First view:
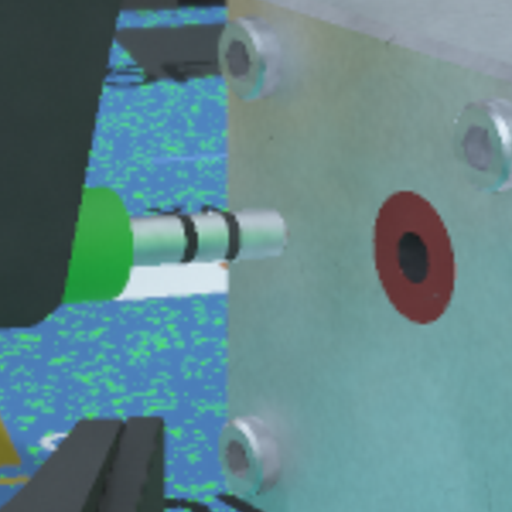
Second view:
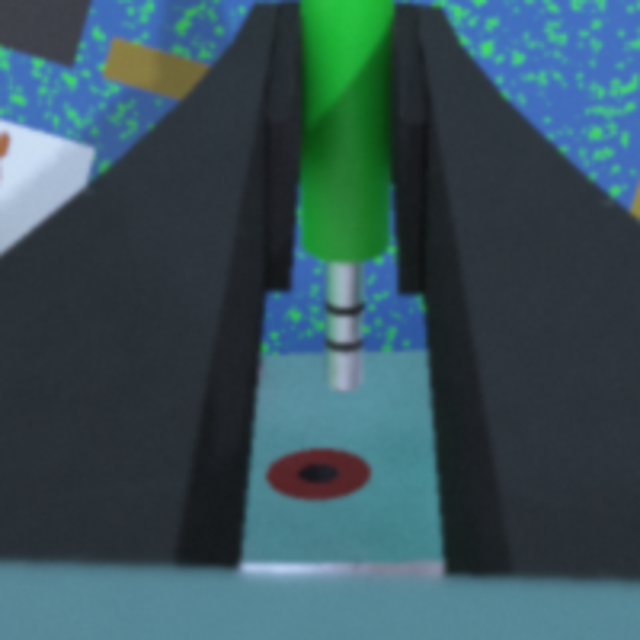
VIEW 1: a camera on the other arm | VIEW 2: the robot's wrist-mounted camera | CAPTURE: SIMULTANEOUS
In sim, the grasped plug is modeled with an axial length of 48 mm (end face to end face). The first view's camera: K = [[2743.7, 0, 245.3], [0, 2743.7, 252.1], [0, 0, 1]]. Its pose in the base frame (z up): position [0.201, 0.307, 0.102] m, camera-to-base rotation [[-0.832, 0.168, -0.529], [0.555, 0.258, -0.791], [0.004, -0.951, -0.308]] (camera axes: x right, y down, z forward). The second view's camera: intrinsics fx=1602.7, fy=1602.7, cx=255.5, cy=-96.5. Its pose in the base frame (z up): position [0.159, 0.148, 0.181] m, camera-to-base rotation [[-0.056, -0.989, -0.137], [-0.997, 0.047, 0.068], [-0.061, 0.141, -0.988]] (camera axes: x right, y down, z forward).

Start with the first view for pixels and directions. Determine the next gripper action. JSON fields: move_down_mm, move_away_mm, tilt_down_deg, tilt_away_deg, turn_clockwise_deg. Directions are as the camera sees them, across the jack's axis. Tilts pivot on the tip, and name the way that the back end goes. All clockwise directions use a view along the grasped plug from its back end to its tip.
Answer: {"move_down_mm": 3.7, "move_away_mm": -1.6, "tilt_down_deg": 7, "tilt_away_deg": -1, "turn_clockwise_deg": 0}
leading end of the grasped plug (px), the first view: (278, 233)
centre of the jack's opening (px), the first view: (413, 257)
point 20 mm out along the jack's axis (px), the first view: (182, 306)
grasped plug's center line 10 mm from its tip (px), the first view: (156, 240)
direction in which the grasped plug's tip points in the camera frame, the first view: [0.86, -0.06, 0.51]
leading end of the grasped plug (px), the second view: (343, 384)
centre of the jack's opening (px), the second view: (318, 473)
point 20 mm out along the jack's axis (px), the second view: (307, 269)
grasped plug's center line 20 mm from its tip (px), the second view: (345, 180)
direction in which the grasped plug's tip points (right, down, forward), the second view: [0.01, 0.97, 0.24]
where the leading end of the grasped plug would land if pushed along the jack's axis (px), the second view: (349, 488)
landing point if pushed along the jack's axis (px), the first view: (391, 210)
